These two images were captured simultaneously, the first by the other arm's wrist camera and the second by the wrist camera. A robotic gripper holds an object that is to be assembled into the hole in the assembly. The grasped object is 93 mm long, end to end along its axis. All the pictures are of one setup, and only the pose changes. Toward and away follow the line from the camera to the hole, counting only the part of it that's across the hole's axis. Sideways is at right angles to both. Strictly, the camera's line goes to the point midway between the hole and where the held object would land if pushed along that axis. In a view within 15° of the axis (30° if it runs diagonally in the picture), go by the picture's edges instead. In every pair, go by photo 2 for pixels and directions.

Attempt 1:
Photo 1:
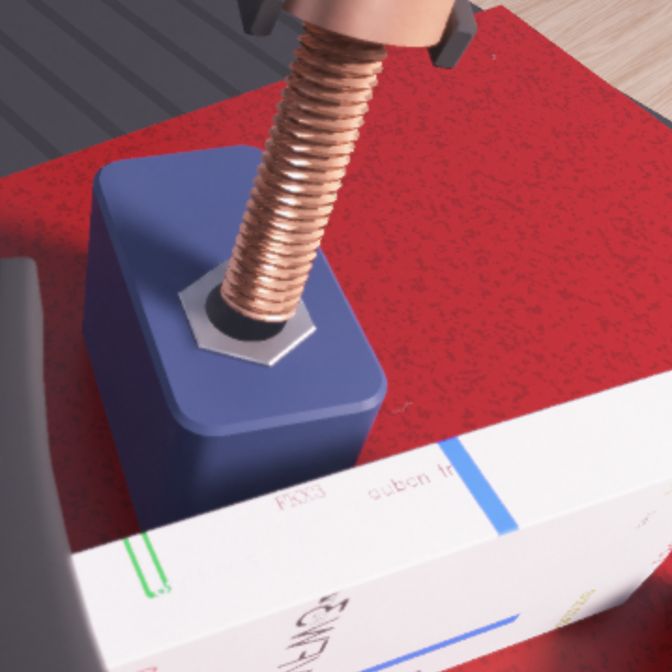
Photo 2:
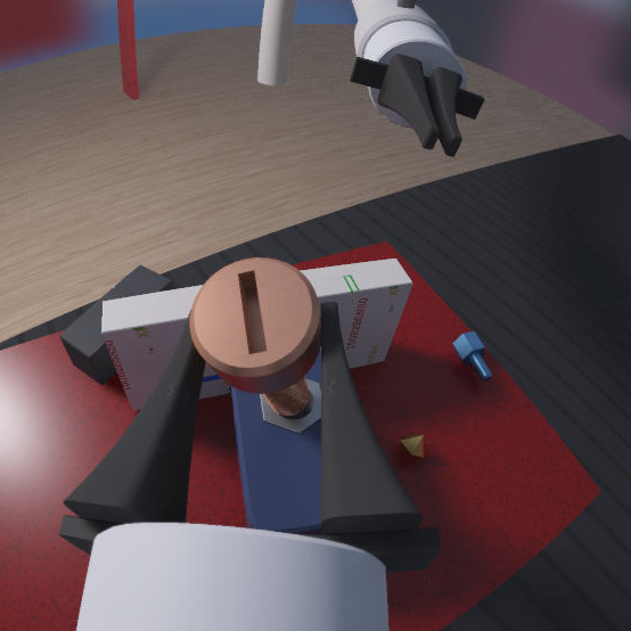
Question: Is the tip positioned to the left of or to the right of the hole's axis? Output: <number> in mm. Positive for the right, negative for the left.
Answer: -2.2

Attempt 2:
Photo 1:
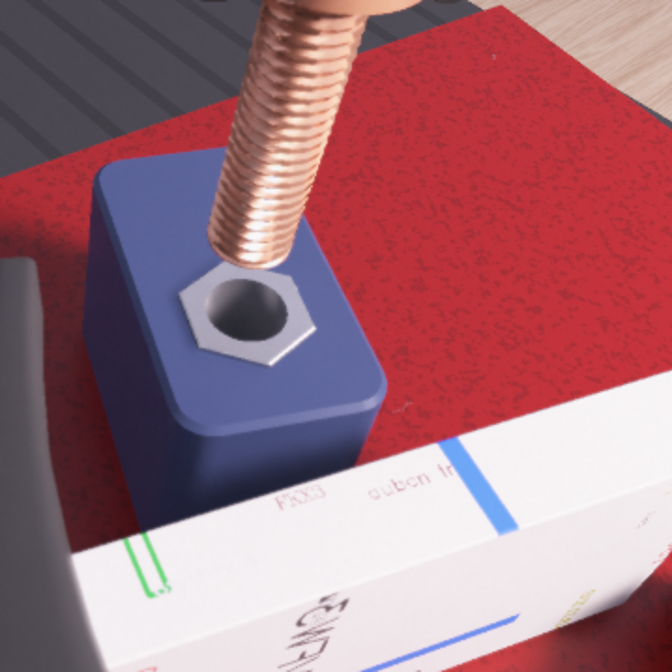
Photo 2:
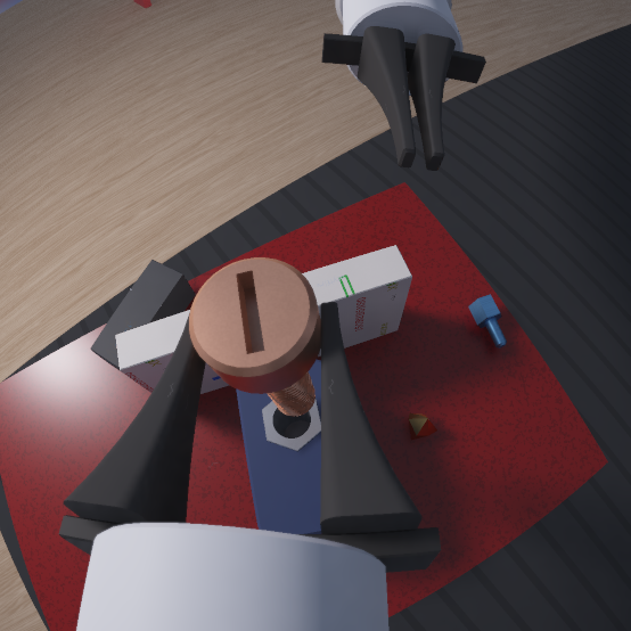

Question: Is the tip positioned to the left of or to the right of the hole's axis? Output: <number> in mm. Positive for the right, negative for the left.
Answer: 5.0

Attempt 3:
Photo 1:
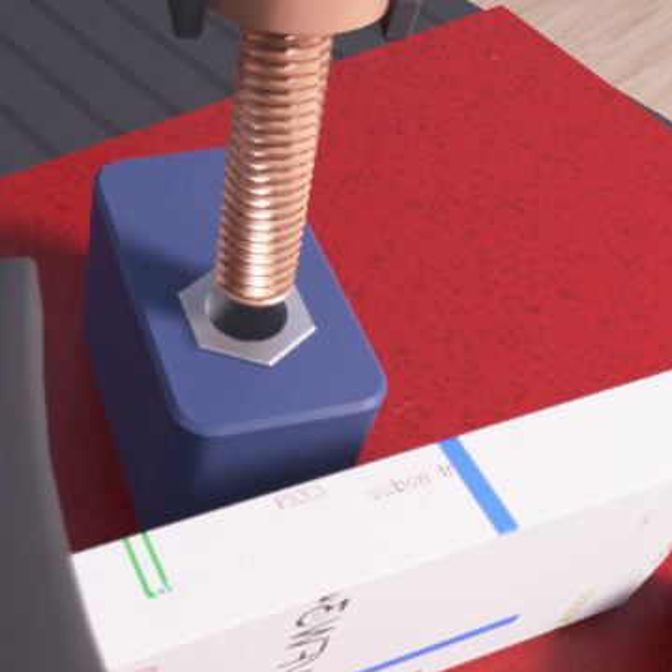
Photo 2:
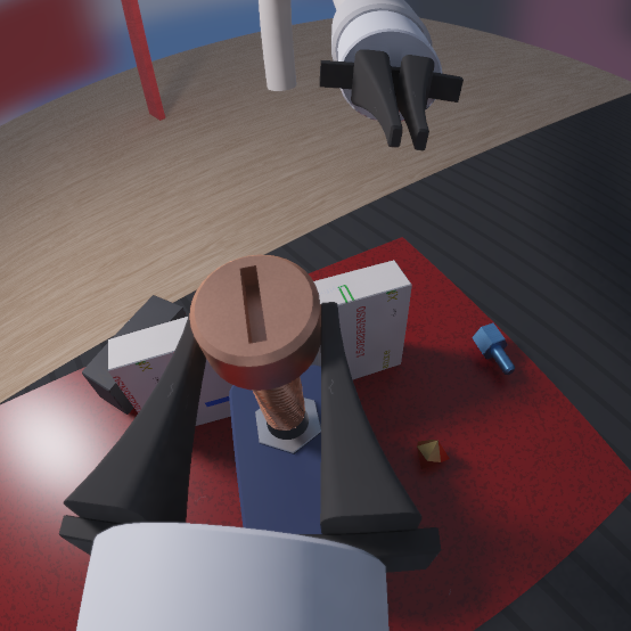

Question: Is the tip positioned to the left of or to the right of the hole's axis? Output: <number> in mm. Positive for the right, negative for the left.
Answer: -0.3

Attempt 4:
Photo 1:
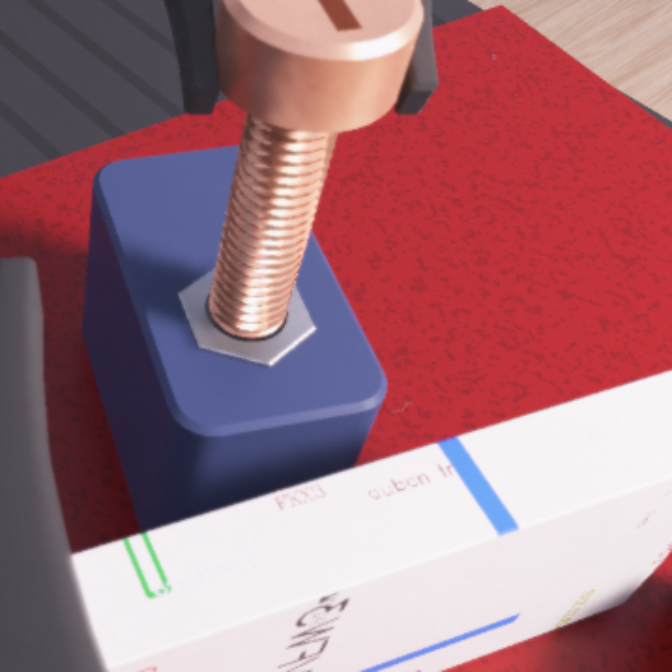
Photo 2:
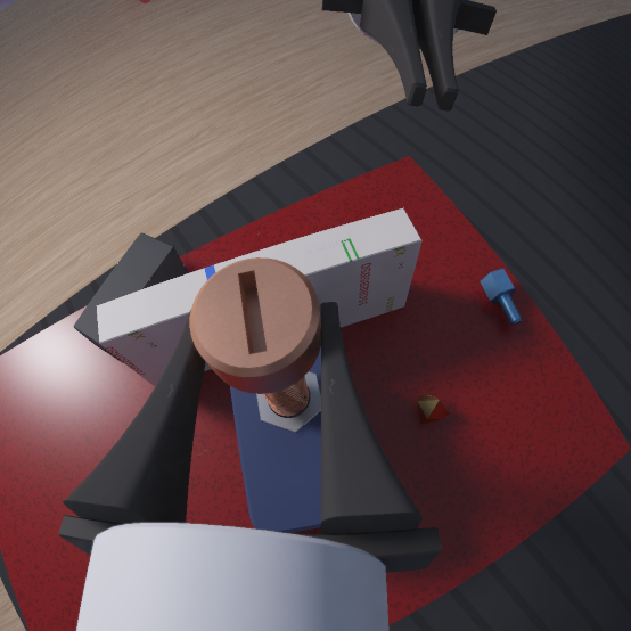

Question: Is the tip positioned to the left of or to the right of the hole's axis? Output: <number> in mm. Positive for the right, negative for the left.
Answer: 0.0

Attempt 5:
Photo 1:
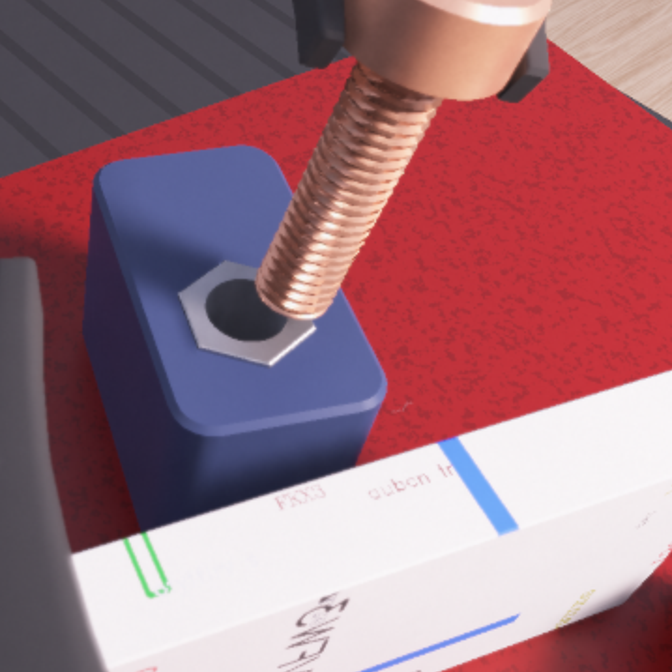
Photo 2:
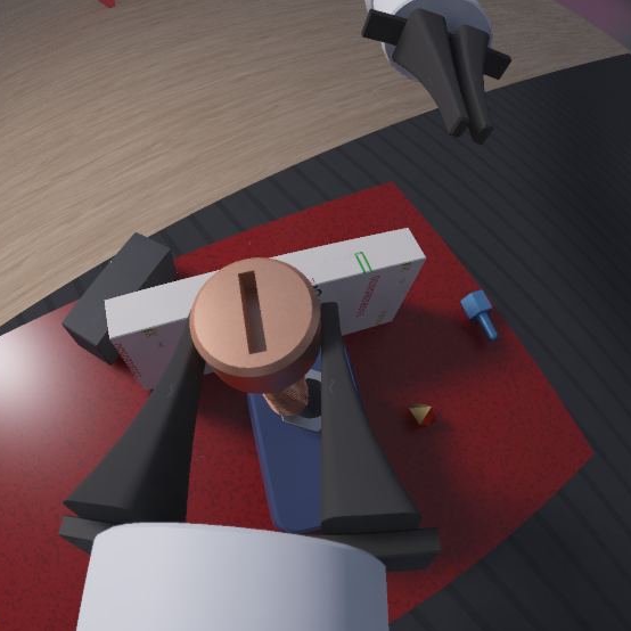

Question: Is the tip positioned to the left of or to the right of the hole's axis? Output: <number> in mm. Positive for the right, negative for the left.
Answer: -9.9
